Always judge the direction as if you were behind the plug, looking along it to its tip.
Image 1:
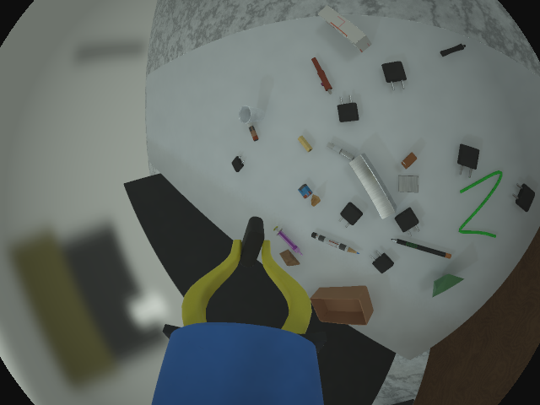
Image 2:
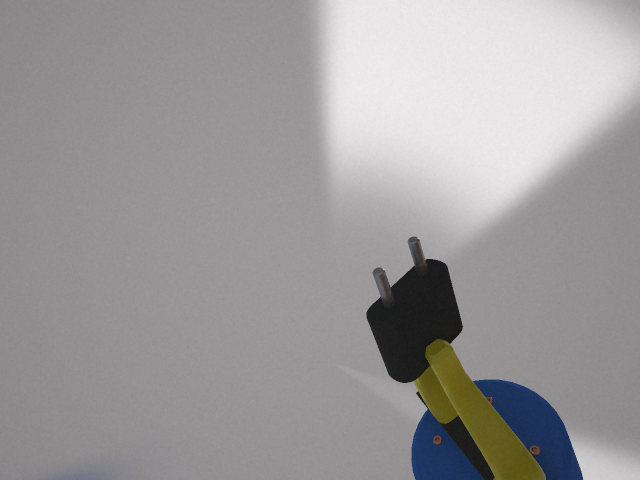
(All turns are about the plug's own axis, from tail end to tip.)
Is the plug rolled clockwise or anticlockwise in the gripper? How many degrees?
18° clockwise
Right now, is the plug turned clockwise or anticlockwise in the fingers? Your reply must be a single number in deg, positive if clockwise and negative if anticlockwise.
18
